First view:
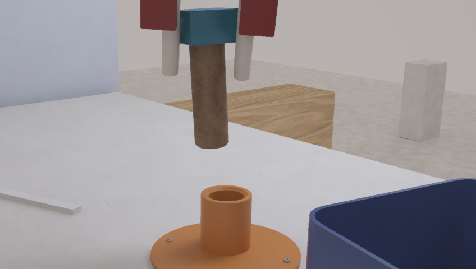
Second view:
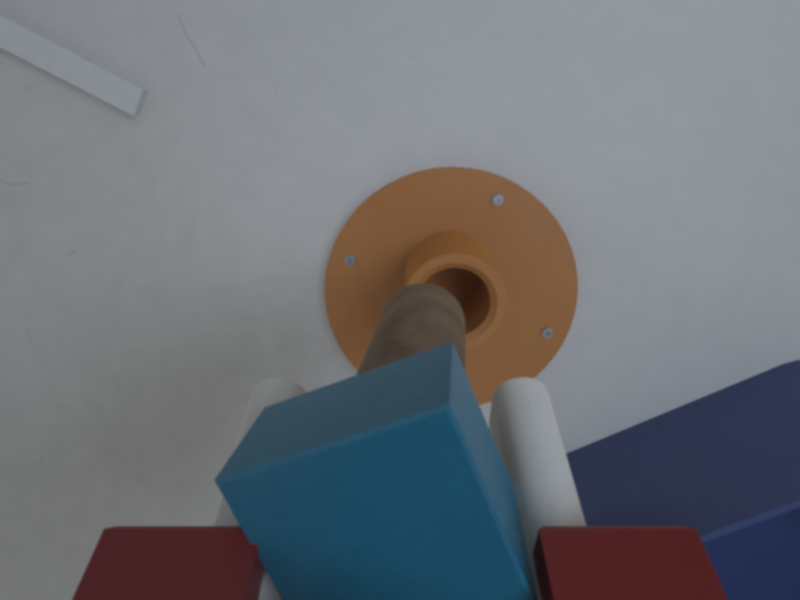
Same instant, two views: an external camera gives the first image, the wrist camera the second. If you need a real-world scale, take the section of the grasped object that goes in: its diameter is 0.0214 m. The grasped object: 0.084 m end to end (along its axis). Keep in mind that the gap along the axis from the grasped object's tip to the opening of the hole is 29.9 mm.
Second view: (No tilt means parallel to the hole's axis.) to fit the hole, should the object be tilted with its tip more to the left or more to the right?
left
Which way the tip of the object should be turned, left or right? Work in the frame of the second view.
It should be turned to the left.
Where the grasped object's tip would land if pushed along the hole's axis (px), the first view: [211, 190]
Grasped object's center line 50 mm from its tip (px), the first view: [207, 66]
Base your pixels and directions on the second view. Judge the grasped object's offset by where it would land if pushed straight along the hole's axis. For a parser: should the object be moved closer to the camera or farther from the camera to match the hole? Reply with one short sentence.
It should be moved farther from the camera.
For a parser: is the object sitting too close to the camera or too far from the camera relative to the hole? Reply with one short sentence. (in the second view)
It is too close to the camera.
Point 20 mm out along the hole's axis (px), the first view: [227, 163]
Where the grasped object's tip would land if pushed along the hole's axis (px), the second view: [423, 286]
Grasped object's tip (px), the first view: [212, 145]
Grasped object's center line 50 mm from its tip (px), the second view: [405, 414]
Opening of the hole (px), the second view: [454, 304]
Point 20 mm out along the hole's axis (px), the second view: [457, 327]
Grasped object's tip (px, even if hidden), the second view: [423, 320]
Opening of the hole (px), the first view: [226, 193]
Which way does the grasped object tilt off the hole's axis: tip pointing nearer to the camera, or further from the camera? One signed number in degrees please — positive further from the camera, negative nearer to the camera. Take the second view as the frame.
1.3
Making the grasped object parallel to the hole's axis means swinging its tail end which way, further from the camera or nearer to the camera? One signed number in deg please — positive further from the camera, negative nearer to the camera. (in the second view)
1.3
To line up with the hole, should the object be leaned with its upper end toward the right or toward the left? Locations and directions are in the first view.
Its upper end should be leaned toward the right.
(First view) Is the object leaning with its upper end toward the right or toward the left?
Its upper end is leaning toward the left.
